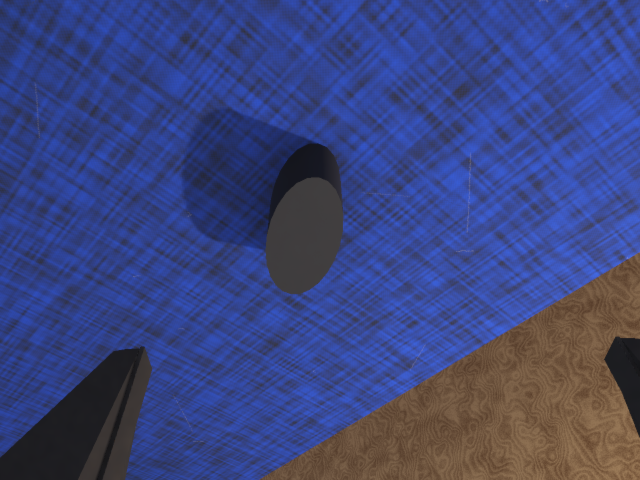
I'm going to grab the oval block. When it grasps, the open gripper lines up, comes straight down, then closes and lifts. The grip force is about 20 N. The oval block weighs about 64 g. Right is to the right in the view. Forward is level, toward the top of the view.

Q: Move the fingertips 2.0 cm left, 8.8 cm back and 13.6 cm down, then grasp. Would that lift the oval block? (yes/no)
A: no
